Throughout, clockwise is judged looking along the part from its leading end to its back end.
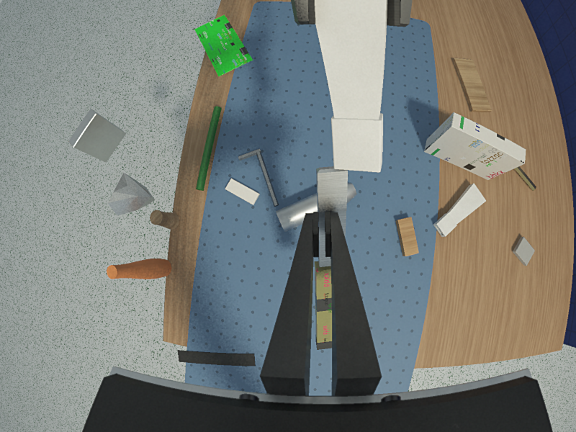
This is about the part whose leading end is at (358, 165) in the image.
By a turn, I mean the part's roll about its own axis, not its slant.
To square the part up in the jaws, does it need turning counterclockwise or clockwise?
Clockwise
